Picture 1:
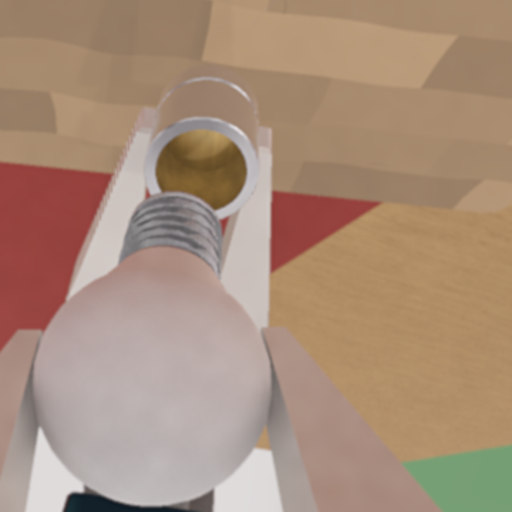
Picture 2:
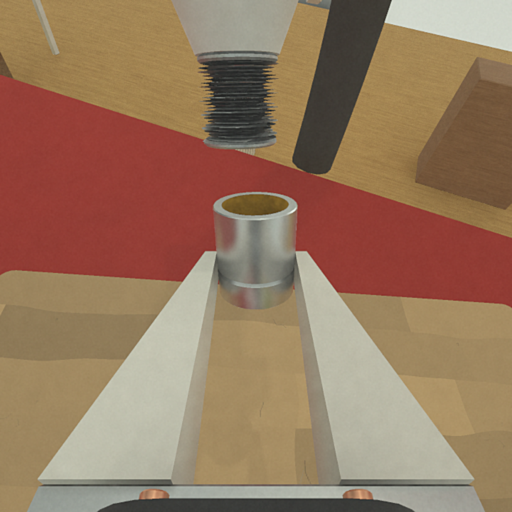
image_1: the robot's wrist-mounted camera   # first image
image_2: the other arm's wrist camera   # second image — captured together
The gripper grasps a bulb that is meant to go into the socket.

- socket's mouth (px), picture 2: [255, 203]
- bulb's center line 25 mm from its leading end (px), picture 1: [166, 289]
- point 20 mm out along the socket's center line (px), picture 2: [254, 151]
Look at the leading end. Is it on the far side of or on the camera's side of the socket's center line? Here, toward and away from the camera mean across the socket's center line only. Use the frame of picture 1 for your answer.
far side
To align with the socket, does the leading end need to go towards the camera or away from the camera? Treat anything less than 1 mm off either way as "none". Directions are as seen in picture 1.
towards
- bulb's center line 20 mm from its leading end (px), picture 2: [238, 77]
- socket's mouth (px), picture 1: [200, 173]
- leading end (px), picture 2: [240, 143]
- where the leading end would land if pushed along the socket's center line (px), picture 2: [242, 208]
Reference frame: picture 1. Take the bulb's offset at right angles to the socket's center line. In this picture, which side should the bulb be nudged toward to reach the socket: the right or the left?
It should be nudged toward the right.
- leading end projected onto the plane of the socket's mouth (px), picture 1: [181, 186]
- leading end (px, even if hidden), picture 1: [174, 230]
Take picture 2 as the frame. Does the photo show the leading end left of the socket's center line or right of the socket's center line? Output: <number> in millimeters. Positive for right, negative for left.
-4.9
